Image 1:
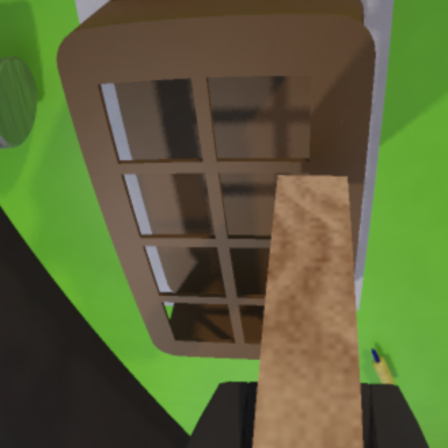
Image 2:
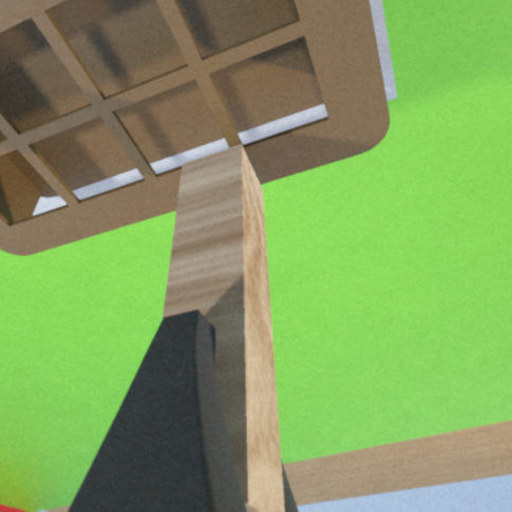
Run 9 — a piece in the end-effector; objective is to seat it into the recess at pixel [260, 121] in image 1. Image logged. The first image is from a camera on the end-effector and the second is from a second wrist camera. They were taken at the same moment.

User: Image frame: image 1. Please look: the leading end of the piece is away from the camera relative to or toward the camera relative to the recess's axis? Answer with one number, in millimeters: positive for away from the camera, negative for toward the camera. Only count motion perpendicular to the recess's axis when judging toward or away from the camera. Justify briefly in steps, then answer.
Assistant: Image 1: leading end at [312, 202], recess at [260, 121]
Image 2: leading end at [223, 176], recess at [270, 97]
Let g be the gap along the axis, d the offset away from image 1's camera, and s the offset to the right in image 1
s ≈ 14.9 mm
In image 1 it looks 17.8 mm out along the axis: 0.51 g + 0.86 d - 0.1 s = 17.8
In image 2 it looks -15.8 mm across the axis (right is positive): -0.99 d + 0.1 s = -15.8
Solving: g = 8.4 mm, d = 17.5 mm
Answer: 17.5
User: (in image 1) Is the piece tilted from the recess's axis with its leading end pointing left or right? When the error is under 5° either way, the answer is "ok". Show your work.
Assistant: Leading end at [312, 202]
50 mm back along its center line: [309, 375]
If it were straight, that would be at [309, 373]
The difference has a component of 0.1 px right
At about 5.32 px/mm, that's 0.1 / 5.32 = 0.0 mm
Its back end leans asin(0.0 / 50) = 0° that way
Answer: ok
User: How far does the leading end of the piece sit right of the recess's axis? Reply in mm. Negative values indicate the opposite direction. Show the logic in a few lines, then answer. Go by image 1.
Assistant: Leading end at [312, 202], recess at [260, 121]
Gap along the axis ≈ 8.8 mm
Pushed straight in, it lands at [312, 181]
Its miss has a component of 57.6 px right
Scale that way ≈ 3.86 px/mm
Offset = 57.6 / 3.86 = 14.9 mm
Answer: 14.9
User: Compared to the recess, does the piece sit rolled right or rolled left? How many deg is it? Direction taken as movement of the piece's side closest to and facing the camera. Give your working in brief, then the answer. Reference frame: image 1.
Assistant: Across its leading end, its midline runs from [279, 201] to [345, 202]
Matched to the recess, that would run from [279, 201] to [345, 202]
So it's rolled about 0°
Answer: 0°
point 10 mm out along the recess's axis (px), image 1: [256, 142]
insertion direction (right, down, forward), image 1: [0.01, -0.71, 0.71]
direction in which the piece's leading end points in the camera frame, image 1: [0.02, -0.72, 0.70]
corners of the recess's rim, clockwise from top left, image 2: [208, 73], [304, 35], [328, 119], [243, 148]
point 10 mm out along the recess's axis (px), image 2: [273, 118]
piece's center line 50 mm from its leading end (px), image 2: [219, 338]
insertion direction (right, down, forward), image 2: [0.01, -0.71, 0.71]
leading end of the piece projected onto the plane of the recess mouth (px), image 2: [223, 157]
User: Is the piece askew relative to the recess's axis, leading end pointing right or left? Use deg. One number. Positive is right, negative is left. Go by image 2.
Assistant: 1
